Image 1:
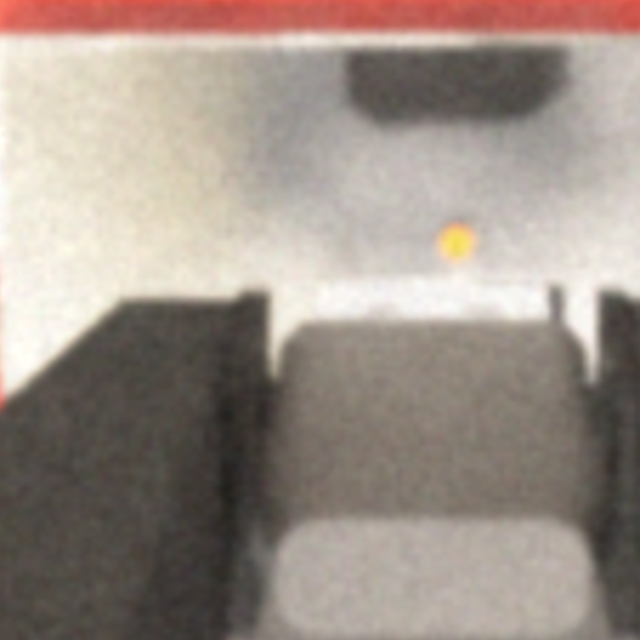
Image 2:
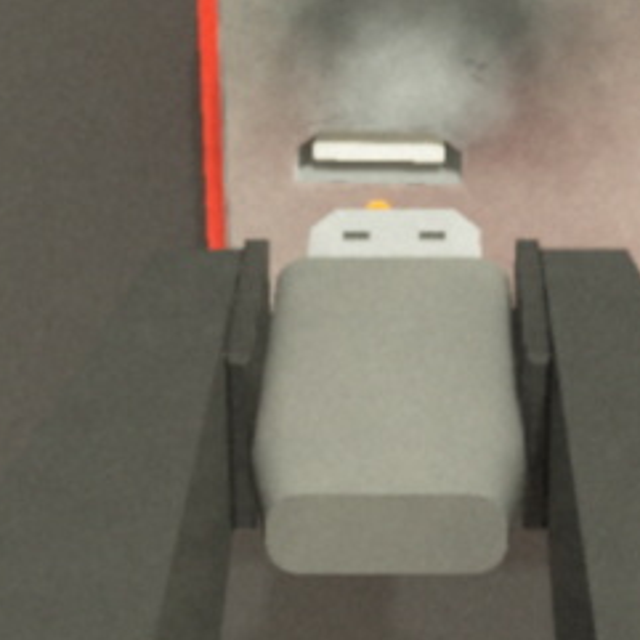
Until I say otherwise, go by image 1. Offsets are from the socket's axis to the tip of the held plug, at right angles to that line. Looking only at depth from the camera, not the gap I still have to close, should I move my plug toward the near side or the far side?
Toward the far side.
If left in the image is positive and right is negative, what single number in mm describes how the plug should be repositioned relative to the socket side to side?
-1.5 mm
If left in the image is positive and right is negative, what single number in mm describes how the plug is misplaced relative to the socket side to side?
+1.5 mm
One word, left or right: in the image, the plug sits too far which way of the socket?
left
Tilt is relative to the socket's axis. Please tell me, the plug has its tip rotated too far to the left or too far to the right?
Too far to the right.
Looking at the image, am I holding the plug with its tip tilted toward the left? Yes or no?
No
